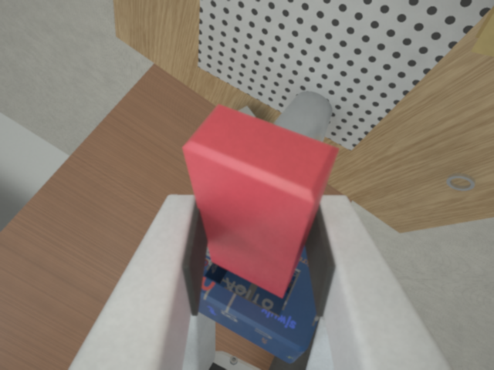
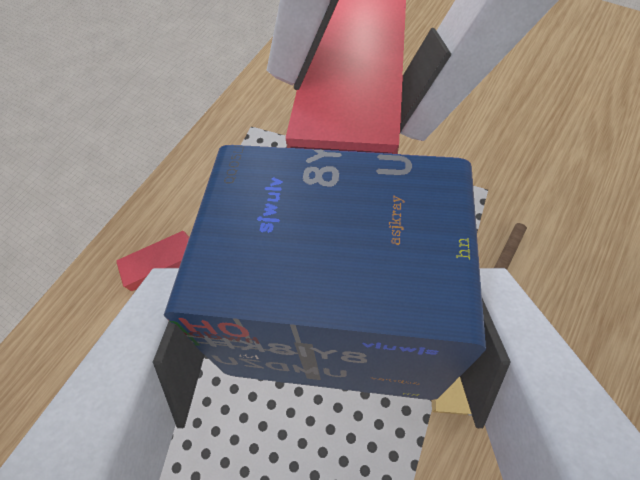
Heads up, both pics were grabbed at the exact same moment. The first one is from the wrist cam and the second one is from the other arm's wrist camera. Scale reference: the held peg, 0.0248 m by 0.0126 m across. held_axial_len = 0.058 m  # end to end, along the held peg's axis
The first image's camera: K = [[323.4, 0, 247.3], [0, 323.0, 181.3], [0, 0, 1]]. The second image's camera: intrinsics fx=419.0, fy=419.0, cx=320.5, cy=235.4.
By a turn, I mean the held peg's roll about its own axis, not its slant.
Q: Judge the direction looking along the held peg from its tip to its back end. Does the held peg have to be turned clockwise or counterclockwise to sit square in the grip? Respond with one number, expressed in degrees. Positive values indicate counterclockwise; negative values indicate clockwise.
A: -27
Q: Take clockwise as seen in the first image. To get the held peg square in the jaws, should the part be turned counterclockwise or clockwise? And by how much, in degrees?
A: counterclockwise, 27 degrees
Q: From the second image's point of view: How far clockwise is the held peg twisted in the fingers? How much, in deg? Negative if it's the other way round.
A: -27
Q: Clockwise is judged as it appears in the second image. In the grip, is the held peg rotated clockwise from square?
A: no
